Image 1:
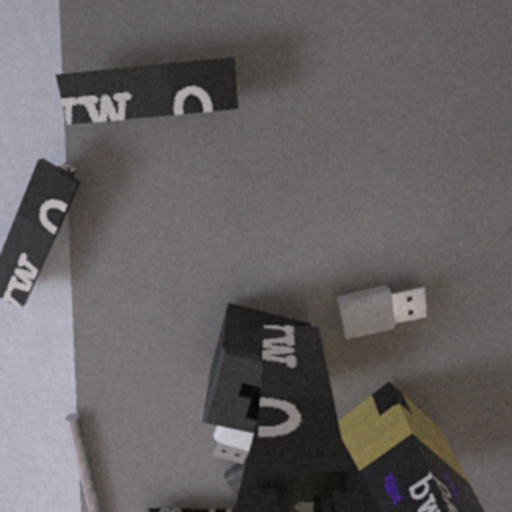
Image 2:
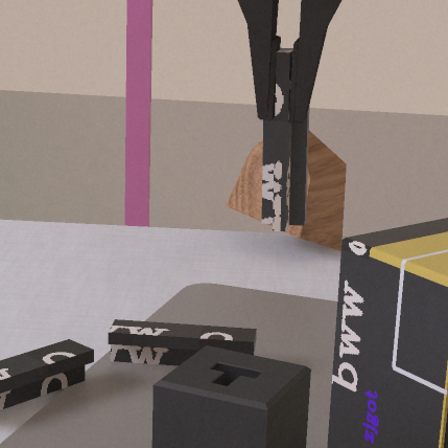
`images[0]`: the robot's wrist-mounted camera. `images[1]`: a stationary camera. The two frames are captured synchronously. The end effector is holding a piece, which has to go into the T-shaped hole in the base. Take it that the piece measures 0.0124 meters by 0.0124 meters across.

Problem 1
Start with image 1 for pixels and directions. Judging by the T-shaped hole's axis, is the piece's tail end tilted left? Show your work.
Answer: Tip at (290, 350)
30 mm back along its center line: (295, 425)
If it were straight, that would be at (300, 430)
The difference has a component of 5.6 px left
At about 5.62 px/mm, that's 5.6 / 5.62 = 1.0 mm
Its tail end leans asin(1.0 / 30) = 2° that way, so its tip points right
So: yes
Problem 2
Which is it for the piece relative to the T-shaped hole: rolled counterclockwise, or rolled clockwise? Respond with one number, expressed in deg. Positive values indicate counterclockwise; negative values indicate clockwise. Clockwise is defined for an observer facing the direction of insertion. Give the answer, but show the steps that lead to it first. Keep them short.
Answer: Across its tip, its midline runs from (263, 349) to (317, 351)
Matched to the T-shaped hole, that would run from (264, 343) to (315, 357)
So it's rolled about 15° counterclockwise
So: 15
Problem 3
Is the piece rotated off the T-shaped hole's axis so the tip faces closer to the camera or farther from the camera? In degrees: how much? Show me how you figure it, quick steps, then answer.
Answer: If it were straight, the piece would be seen about 29° from end-on
It's seen about 26° from end-on
Its tail end leans 29 - 26 = 3° closer to the camera, so its tip points farther from the camera
So: 3 degrees farther
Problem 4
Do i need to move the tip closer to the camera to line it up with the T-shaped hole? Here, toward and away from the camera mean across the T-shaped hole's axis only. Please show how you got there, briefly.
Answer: Image 1: tip at (290, 350), T-shaped hole at (257, 404)
Image 2: tip at (282, 226), T-shaped hole at (229, 375)
Let g be the gap along the axis, d the offset away from image 1's camera, and s the offset to the right in image 1
s ≈ 9.8 mm
In image 1 it looks -12.4 mm out along the axis: 0.57 g + 0.82 d - 0.04 s = -12.4
In image 2 it looks 42.9 mm out along the axis: 0.92 g - 0.39 d - 0.04 s = 42.9
Solving: g = 31.6 mm, d = -36.6 mm
So: no
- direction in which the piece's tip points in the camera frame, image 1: [0.05, -0.47, 0.88]
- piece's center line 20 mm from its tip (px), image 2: (283, 156)
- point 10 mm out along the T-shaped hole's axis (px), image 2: (231, 340)
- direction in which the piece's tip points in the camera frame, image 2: [-0.03, 0.96, 0.29]
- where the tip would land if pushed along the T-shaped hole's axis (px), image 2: (276, 328)
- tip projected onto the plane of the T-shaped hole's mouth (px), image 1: (283, 298)
